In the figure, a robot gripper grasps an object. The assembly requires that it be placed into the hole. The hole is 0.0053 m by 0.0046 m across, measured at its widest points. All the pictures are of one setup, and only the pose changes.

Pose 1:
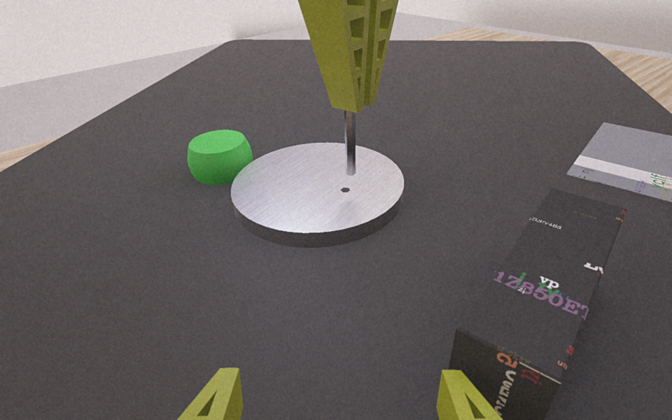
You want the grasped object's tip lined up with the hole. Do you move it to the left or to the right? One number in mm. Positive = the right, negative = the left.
-2.9
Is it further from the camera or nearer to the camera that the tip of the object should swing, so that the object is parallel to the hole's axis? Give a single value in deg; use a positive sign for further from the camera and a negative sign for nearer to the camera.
1
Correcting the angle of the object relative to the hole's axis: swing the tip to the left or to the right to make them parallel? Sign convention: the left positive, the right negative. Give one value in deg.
0
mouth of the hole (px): (345, 189)
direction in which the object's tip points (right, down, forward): [0.03, 0.83, 0.56]

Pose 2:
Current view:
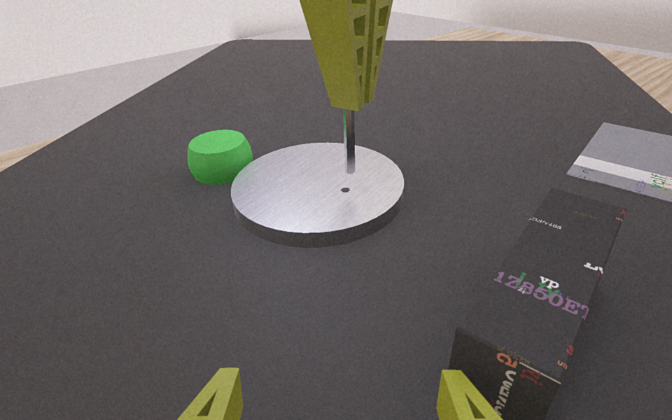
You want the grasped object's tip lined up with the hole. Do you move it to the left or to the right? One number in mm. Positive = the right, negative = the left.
-2.6
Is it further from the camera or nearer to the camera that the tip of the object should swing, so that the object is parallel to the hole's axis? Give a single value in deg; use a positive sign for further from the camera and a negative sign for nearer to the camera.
0
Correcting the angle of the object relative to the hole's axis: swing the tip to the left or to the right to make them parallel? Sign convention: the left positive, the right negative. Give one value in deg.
0
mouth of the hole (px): (345, 189)
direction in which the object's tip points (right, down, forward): [0.04, 0.82, 0.57]

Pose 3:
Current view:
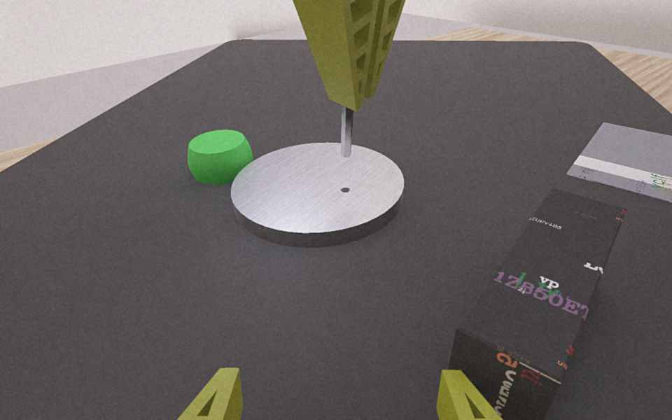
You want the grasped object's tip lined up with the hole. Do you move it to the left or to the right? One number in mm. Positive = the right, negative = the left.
-0.8
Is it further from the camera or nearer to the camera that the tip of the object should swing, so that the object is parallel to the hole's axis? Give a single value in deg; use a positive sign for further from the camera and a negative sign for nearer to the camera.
-19
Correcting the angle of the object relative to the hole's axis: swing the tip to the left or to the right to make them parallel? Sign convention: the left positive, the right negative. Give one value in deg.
-3
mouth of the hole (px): (345, 189)
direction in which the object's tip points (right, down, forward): [-0.01, 0.59, 0.80]

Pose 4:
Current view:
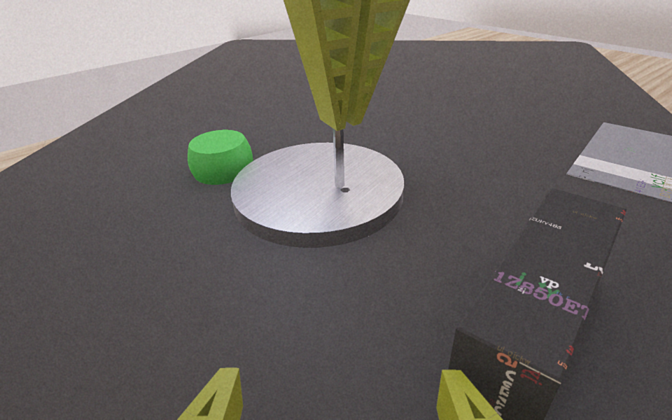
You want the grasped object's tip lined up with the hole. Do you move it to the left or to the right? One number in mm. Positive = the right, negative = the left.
2.8
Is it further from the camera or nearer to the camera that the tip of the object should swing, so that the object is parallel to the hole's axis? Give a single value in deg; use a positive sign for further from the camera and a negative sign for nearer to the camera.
3
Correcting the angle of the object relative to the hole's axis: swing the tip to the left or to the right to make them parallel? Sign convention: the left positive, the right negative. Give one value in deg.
-1
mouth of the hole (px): (345, 189)
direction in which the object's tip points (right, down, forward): [0.03, 0.85, 0.53]

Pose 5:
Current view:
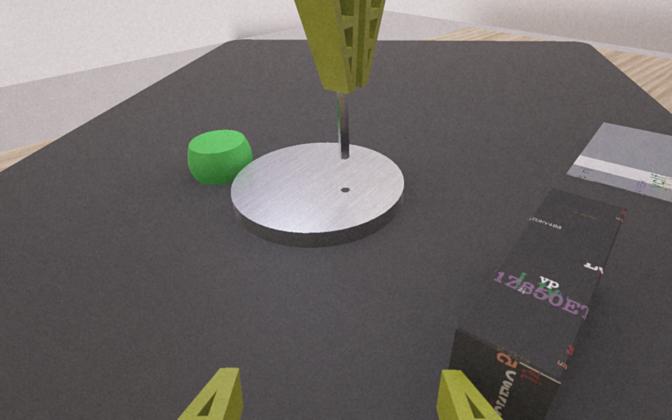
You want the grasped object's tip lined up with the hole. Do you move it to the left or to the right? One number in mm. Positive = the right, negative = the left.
0.0
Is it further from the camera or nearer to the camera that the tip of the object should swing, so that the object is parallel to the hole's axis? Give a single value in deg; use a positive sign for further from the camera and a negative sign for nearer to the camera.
0
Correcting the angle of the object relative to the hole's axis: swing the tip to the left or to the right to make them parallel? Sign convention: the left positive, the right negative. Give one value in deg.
0
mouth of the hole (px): (345, 189)
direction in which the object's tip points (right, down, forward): [0.04, 0.82, 0.57]

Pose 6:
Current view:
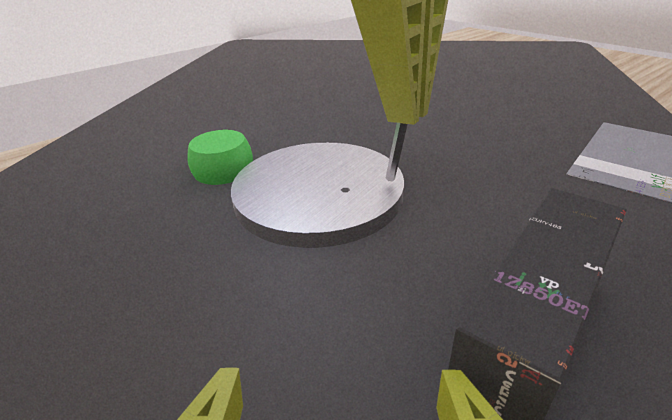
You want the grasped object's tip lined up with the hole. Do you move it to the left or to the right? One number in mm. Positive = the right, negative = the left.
-22.6
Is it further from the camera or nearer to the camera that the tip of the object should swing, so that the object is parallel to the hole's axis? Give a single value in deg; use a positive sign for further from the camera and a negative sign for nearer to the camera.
-3
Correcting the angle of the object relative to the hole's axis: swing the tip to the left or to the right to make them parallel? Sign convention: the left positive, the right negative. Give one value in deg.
-8
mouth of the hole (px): (345, 189)
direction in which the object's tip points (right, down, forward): [-0.10, 0.78, 0.61]

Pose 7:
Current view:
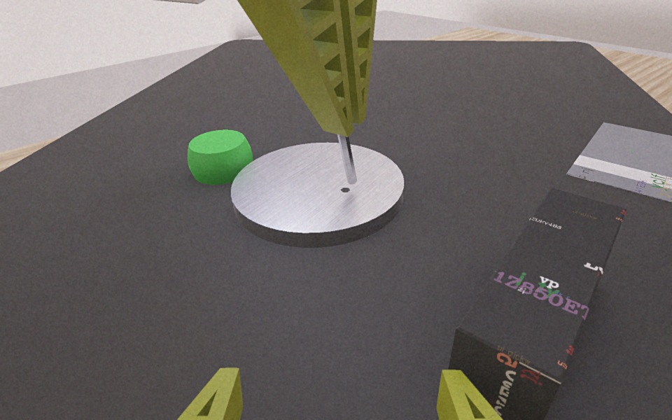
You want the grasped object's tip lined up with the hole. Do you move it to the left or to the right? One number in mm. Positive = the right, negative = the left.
-3.7
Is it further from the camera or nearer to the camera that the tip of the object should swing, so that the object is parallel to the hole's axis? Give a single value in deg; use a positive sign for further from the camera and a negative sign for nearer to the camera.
-11
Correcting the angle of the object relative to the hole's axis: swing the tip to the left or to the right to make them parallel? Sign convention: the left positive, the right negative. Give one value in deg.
8
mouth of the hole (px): (345, 189)
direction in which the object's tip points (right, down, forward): [0.18, 0.69, 0.70]

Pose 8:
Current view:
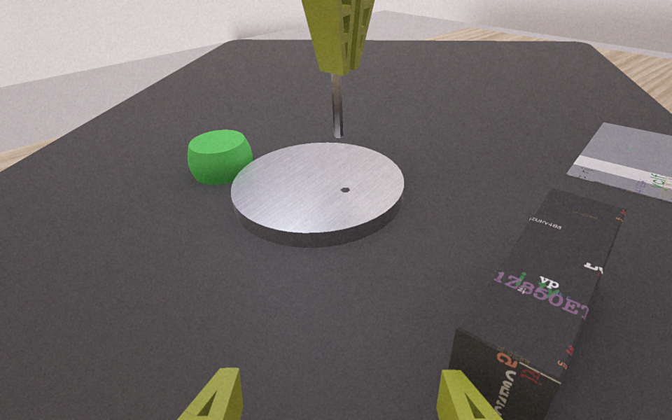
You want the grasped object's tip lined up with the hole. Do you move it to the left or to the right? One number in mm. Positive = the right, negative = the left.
2.5
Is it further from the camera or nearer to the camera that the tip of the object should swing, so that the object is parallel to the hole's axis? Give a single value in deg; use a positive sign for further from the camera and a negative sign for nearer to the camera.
0
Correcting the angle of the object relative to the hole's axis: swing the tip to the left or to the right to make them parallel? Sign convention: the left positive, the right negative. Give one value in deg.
0
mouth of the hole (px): (345, 189)
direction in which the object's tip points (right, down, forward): [0.04, 0.82, 0.57]
